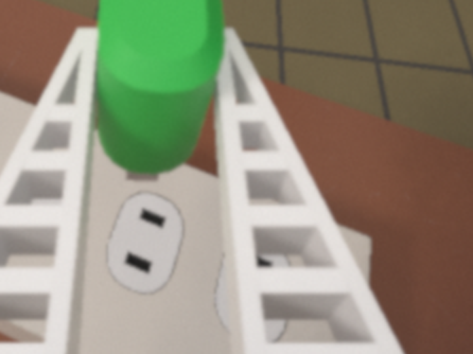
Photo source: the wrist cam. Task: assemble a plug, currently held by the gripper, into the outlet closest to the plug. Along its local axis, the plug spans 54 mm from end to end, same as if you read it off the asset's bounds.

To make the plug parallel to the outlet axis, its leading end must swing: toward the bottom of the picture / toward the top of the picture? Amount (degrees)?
Down, 2°
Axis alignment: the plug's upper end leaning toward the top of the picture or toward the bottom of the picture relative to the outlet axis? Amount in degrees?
Down, 2°
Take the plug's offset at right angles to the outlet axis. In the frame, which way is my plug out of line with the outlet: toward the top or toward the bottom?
bottom
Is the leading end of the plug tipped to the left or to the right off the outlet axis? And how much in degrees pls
Left, 2°
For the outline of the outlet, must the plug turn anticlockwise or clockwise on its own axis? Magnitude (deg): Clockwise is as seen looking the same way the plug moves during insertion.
Clockwise, 20°
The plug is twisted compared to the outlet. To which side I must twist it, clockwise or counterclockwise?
Clockwise
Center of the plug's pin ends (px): (142, 143)
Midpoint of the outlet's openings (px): (145, 239)
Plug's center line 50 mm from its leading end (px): (161, 10)
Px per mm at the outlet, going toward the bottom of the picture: 3.7
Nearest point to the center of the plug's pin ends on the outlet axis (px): (154, 114)
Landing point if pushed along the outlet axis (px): (137, 262)
